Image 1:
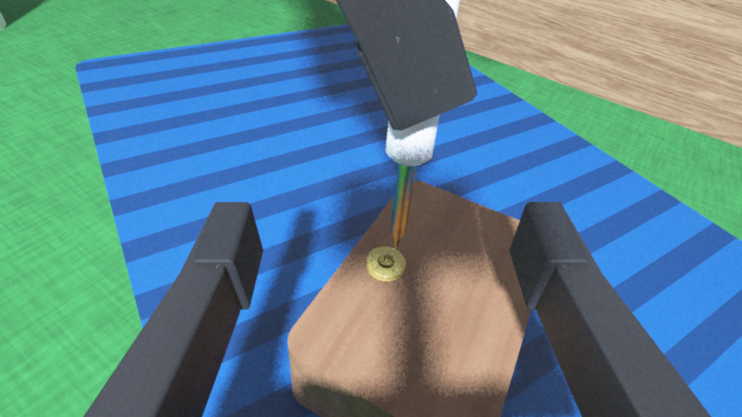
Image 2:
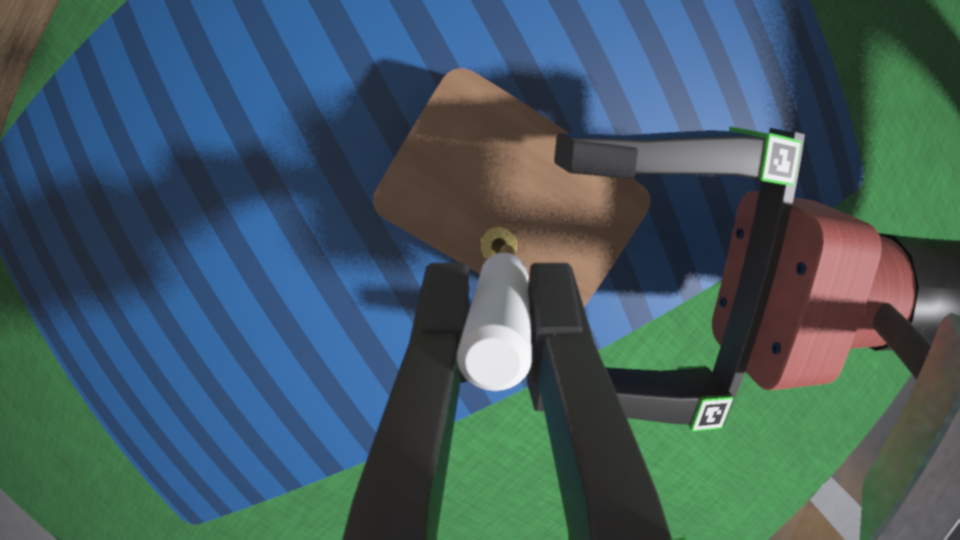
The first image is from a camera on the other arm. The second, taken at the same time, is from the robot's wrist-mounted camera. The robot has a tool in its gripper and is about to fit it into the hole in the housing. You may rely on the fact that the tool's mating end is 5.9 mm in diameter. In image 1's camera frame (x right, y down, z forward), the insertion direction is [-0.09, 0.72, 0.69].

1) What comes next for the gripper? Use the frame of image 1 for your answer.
Swing the tool's back end 2.5° right and 8.6° toward the camera, pivoting on its tip. Move the tool 2.5 mm left and 1.7 mm away from the camera. Then push it straight in.
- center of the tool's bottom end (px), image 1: [395, 247]
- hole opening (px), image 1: [386, 260]
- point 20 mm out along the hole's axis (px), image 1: [392, 225]
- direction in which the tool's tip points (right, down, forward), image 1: [-0.07, 0.82, 0.57]
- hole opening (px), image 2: [499, 245]
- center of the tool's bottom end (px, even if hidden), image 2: [507, 246]
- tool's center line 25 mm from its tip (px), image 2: [505, 263]
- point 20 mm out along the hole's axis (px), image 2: [505, 257]
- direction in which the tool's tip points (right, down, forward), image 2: [0.08, -0.28, 0.96]
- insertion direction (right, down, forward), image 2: [-0.07, -0.27, 0.96]
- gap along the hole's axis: 10.5 mm
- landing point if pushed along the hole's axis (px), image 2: [504, 241]
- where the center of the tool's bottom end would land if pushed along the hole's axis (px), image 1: [392, 265]
